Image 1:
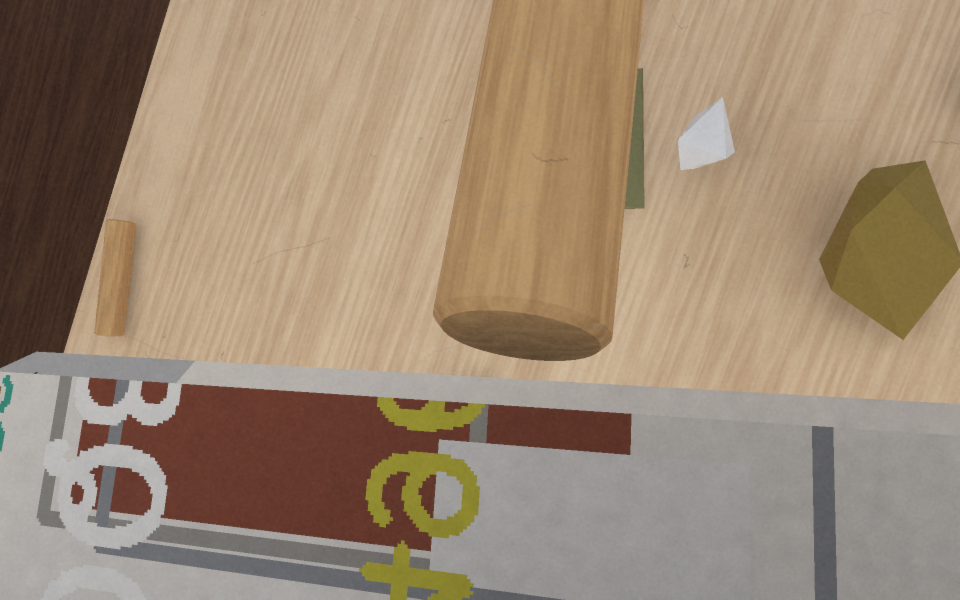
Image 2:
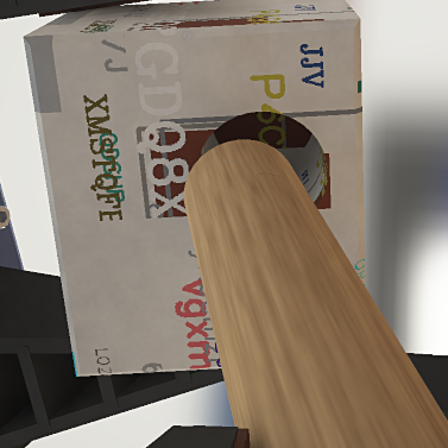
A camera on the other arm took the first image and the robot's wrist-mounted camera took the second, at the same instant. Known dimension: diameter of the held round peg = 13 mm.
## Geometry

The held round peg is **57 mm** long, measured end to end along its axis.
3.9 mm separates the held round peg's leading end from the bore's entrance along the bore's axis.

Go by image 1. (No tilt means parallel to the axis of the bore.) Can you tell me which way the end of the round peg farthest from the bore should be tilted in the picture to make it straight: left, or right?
Left

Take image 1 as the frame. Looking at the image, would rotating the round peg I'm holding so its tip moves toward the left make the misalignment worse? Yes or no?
Yes

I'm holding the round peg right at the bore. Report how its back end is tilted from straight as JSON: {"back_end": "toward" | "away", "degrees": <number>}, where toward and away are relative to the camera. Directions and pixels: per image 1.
{"back_end": "away", "degrees": 10.3}

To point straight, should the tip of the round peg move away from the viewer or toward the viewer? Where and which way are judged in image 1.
away

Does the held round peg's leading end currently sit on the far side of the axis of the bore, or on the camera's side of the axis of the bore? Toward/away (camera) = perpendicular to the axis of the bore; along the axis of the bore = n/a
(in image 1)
Camera's side

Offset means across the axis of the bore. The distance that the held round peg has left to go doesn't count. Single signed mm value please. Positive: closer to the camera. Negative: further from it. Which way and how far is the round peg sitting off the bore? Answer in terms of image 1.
3
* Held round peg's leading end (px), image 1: (519, 338)
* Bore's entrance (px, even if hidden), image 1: (516, 392)
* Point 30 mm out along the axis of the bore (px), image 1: (536, 27)
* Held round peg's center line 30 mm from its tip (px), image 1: (566, 11)
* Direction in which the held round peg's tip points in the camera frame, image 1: [-0.16, 0.93, -0.32]
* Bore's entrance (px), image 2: (262, 174)
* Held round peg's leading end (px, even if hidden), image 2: (240, 190)
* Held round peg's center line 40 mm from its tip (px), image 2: (338, 431)
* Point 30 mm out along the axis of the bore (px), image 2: (261, 300)
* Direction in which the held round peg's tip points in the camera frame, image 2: [-0.21, -0.34, 0.92]
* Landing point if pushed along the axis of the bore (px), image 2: (241, 179)
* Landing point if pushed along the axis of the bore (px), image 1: (516, 392)

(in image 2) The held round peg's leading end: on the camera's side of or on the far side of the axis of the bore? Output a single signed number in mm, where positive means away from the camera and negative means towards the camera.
+1

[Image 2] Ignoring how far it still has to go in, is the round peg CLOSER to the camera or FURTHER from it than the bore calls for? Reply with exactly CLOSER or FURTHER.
FURTHER

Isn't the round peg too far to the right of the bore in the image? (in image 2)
No
